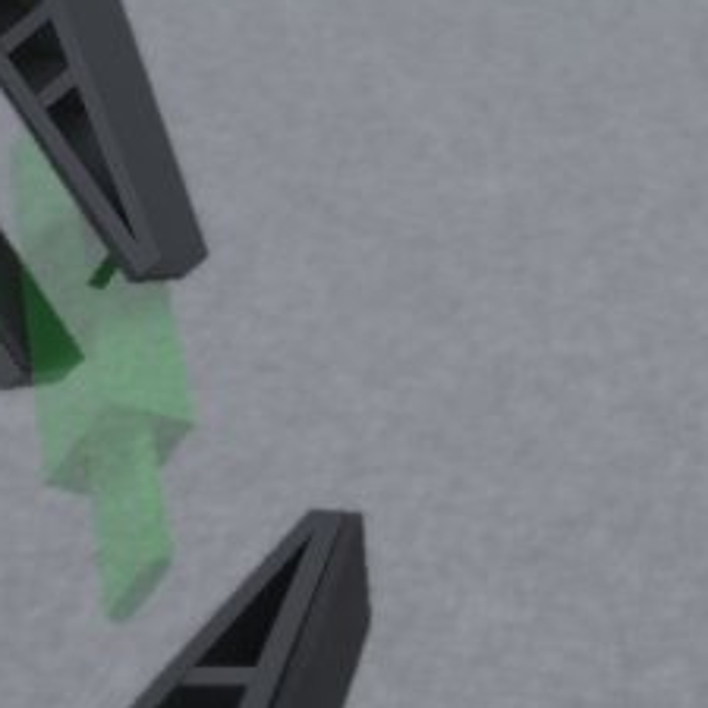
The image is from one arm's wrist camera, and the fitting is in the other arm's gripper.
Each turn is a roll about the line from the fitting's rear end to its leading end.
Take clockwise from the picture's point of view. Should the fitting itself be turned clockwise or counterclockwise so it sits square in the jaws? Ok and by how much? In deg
Clockwise, 16°
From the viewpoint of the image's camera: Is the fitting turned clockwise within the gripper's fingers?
No
